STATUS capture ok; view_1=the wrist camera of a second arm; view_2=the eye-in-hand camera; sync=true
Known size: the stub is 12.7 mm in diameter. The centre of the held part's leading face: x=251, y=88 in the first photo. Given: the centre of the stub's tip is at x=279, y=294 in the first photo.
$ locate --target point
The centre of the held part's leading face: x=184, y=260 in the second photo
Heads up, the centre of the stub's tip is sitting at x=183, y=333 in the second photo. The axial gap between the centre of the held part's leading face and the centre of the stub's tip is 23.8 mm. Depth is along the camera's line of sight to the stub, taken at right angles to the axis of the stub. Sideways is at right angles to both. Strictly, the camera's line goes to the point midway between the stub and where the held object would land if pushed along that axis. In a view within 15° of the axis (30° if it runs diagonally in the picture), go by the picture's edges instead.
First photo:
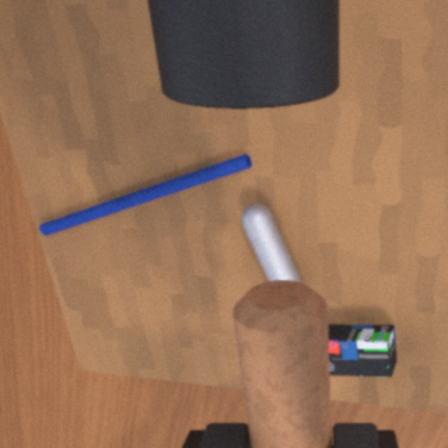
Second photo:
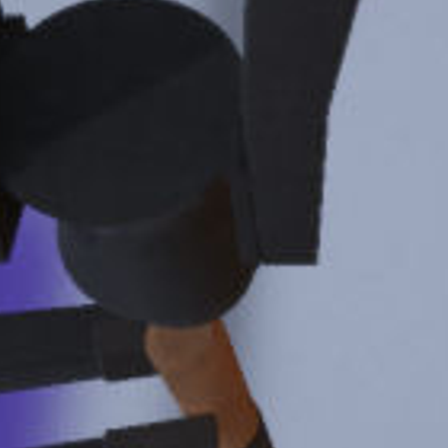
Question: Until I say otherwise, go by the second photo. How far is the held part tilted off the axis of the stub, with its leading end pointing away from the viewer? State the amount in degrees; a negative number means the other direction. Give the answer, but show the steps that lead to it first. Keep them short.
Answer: If it were straight, the held part would be seen about 25° from end-on
It's seen about 24° from end-on
Its back end leans 25 - 24 = 1° toward the viewer, so its leading end points away from the viewer
Answer: 1
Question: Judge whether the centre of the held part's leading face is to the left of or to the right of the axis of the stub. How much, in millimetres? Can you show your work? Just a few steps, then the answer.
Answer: Leading end at x=184, y=260, stub at x=183, y=333
Gap along the axis ≈ 23.8 mm
Pushed straight on, it lands at x=208, y=319
Its miss has a component of 28.8 px to the right
Scale that way ≈ 6.52 px/mm
Offset = 28.8 / 6.52 = 4.4 mm
Answer: Right, 4.4 mm
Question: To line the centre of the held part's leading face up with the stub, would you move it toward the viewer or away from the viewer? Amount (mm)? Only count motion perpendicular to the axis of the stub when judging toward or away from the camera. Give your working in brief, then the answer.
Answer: The second photo: leading end at x=184, y=260, stub at x=183, y=333
The first photo: leading end at x=251, y=88, stub at x=279, y=294
Let g be the gap along the axis, d the offset away from the second photo's camera, and s the offset to the right in the second photo
s ≈ 4.4 mm
In the second photo it looks 9.0 mm out along the axis: 0.37 g + 0.93 d - 0.03 s = 9.0
In the first photo it looks 23.2 mm out along the axis: 0.89 g - 0.07 d + 0.44 s = 23.2
Solving: g = 23.9 mm, d = 0.3 mm
Answer: Toward, 0.3 mm
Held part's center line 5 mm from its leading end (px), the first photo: x=247, y=38
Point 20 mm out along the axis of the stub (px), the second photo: x=160, y=286
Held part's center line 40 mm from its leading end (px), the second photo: x=122, y=116
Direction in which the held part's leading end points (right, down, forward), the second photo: [0.00, 0.43, 0.90]
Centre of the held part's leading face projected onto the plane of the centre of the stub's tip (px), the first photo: x=269, y=280
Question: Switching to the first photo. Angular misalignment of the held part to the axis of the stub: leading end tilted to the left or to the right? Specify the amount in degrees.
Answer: Left, 1°
